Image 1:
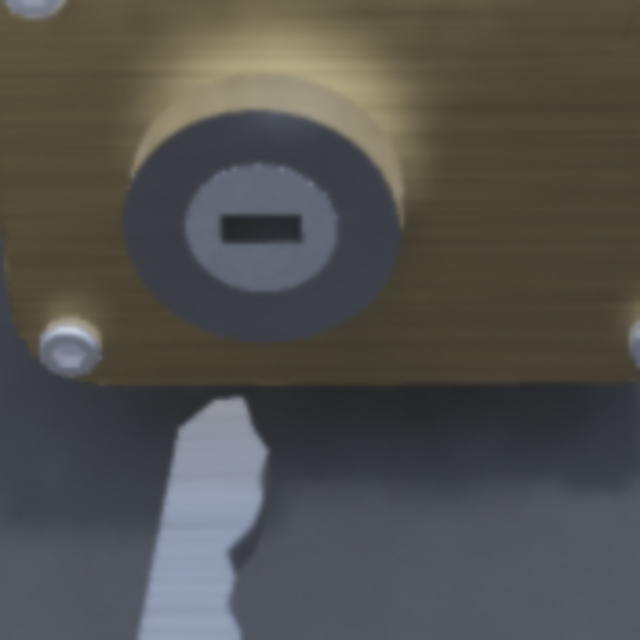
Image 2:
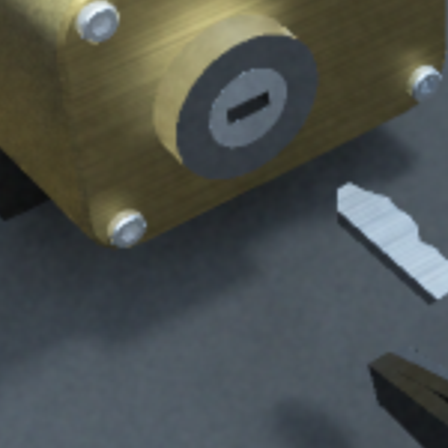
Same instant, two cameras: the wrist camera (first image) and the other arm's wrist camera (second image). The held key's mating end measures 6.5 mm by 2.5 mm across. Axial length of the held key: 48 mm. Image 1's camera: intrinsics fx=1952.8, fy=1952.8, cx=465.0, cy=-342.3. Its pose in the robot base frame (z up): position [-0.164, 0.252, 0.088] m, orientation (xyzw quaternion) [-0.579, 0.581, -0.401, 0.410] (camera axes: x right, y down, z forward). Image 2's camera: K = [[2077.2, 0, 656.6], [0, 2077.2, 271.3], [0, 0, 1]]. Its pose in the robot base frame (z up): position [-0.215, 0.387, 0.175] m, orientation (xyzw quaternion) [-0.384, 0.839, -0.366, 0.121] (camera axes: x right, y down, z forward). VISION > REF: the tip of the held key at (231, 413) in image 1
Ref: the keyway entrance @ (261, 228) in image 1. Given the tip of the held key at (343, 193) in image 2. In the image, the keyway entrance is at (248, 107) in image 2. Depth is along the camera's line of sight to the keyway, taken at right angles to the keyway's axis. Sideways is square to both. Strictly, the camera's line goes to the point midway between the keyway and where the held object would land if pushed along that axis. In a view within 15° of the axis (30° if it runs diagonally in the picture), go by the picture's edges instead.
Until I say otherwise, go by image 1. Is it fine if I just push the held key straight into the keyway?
Yes. It's lined up and straight, so push it straight in.
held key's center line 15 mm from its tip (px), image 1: (205, 575)
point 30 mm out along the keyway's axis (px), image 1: (216, 499)
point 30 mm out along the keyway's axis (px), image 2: (383, 228)
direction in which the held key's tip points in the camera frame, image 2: [-0.68, -0.55, 0.48]
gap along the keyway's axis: 22 mm
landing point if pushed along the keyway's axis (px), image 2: (248, 108)
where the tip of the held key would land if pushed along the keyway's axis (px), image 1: (261, 229)
